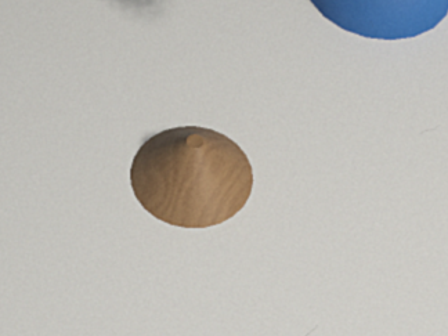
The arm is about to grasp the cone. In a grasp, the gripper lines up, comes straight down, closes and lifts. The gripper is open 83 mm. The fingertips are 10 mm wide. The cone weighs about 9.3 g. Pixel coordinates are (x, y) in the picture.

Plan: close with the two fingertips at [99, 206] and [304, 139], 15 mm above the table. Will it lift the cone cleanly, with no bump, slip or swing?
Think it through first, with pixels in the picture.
Way in: clear.
The fingers overlap it by 6 mm from their tips.
They meet a corner or a slope.
That's too steep for friction to hold.
Answer: No.
